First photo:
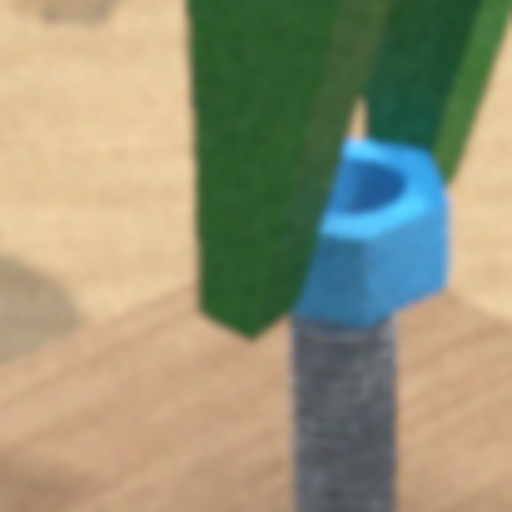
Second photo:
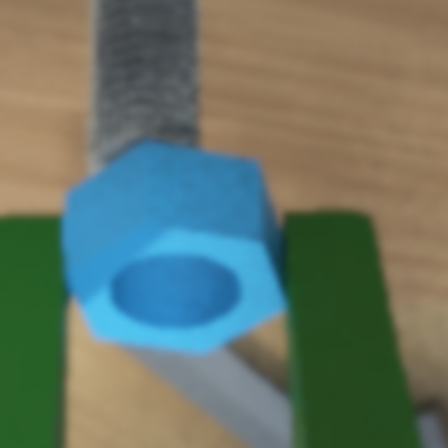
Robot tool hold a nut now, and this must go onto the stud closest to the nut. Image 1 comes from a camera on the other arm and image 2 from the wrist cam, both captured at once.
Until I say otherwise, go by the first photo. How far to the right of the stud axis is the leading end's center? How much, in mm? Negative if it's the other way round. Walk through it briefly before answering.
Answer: Leading end at (344, 274), stud at (343, 309)
Gap along the axis ≈ 4.2 mm
Pushed straight on, it lands at (344, 327)
Its miss has a component of 1.6 px to the right
Scale that way ≈ 14.35 px/mm
Offset = 1.6 / 14.35 = 0.1 mm
=> 0.1
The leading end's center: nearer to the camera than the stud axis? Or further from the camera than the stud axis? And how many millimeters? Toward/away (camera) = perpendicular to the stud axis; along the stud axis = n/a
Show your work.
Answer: The first photo: leading end at (344, 274), stud at (343, 309)
The second photo: leading end at (174, 207), stud at (144, 171)
Let g be the gap along the axis, d the offset away from the first photo's camera, and s the offset to the right in the first photo
s ≈ 0.1 mm
In the first photo it looks 2.3 mm out along the axis: 0.86 g + 0.51 d = 2.3
In the second photo it looks 2.0 mm across the axis (right is positive): -0.82 d - 0.57 s = 2.0
Solving: g = 4.2 mm, d = -2.5 mm
=> Nearer, 2.5 mm
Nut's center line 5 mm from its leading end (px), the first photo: (343, 209)
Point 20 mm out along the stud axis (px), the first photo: (341, 44)
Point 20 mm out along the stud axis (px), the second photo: (144, 427)
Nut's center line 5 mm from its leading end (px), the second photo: (175, 269)
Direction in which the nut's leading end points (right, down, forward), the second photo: [0.00, -0.81, 0.58]
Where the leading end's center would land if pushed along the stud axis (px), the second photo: (173, 157)
